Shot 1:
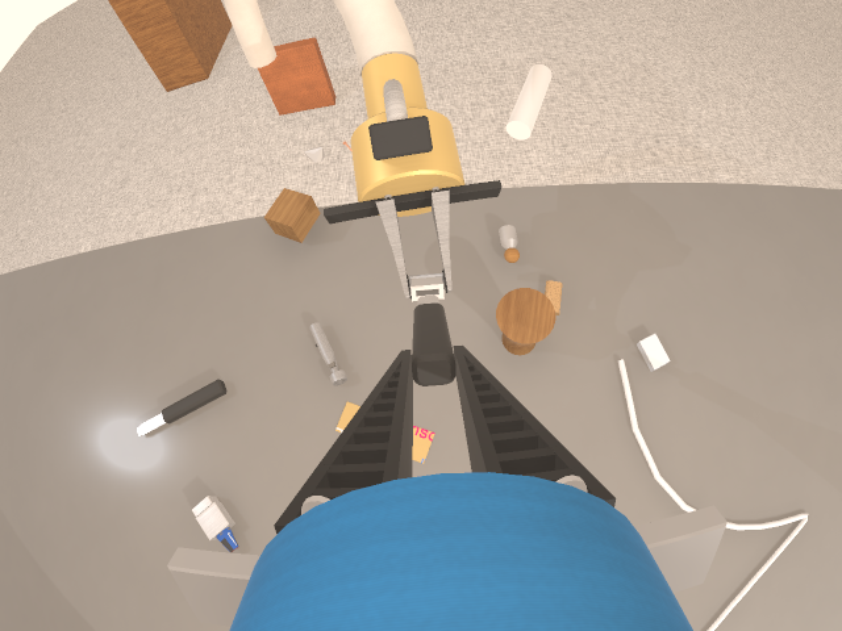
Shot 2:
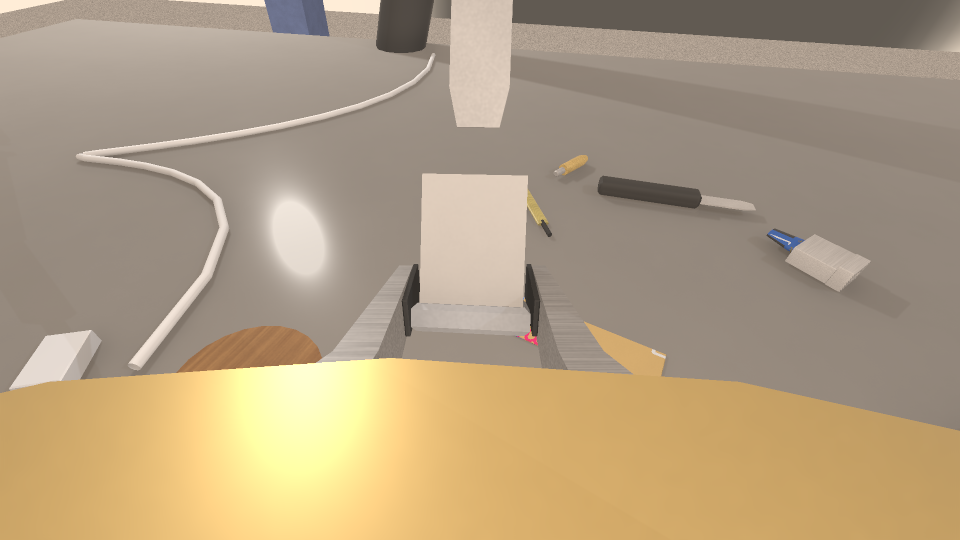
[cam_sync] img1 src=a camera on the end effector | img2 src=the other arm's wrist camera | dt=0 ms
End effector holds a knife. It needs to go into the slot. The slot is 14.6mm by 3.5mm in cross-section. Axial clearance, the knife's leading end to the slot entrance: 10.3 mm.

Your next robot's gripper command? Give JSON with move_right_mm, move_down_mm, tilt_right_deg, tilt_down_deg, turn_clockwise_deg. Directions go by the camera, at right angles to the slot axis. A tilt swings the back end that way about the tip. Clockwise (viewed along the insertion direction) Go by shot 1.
{"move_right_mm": 0.0, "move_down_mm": 0.0, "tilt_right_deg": 0, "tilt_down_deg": 0, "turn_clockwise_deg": 0}
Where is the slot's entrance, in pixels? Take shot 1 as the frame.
x=427, y=292
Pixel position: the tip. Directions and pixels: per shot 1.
x=427, y=296
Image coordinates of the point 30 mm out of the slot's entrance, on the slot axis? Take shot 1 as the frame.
x=428, y=304
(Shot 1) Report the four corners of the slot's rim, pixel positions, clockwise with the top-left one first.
x=415, y=290, x=438, y=289, x=439, y=294, x=416, y=296
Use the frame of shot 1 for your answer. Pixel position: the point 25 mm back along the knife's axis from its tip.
x=428, y=306
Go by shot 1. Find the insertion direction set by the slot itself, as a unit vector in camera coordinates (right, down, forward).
[0.01, -0.27, 0.96]
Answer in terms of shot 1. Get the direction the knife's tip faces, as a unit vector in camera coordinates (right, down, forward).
[0.01, -0.27, 0.96]
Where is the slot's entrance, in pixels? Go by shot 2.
x=476, y=178
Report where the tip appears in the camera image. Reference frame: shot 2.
x=478, y=127
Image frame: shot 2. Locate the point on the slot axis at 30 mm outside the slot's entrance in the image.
x=481, y=28
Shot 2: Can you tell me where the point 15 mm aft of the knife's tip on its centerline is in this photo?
x=480, y=52
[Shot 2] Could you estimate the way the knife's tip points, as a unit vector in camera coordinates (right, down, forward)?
[-0.03, 1.00, 0.07]
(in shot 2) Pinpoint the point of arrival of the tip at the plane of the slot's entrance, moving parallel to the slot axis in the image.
x=476, y=178
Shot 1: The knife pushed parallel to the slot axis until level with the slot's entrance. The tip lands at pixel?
x=427, y=292
